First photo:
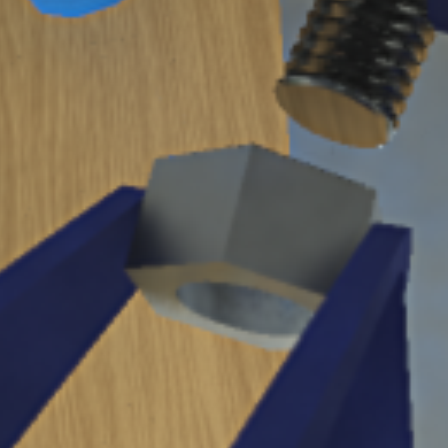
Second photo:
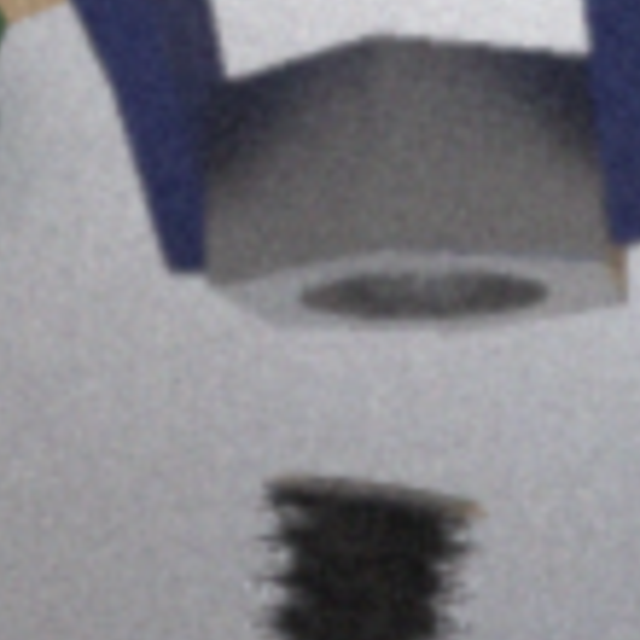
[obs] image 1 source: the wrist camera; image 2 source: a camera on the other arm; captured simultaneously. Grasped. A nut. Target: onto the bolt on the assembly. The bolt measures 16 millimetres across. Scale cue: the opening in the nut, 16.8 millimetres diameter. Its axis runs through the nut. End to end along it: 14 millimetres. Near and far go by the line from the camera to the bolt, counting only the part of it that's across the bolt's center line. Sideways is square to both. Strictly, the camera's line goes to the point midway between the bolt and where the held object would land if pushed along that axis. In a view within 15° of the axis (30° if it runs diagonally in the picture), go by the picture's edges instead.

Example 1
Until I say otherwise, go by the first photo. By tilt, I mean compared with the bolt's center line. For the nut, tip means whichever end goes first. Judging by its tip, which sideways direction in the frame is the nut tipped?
Left
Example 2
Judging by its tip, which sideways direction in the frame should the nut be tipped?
Right
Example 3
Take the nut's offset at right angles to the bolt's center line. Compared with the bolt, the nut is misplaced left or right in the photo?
Left
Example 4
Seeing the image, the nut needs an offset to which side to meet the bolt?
The right
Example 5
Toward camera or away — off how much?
1.7 mm toward the camera.
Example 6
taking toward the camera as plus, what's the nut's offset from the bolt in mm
+1.7 mm
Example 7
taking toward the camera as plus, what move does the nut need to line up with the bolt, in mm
-1.7 mm
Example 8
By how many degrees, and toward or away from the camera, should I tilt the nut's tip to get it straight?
4 degrees, toward the camera.
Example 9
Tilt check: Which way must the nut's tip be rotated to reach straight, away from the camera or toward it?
The tip must be rotated 4° toward the camera.
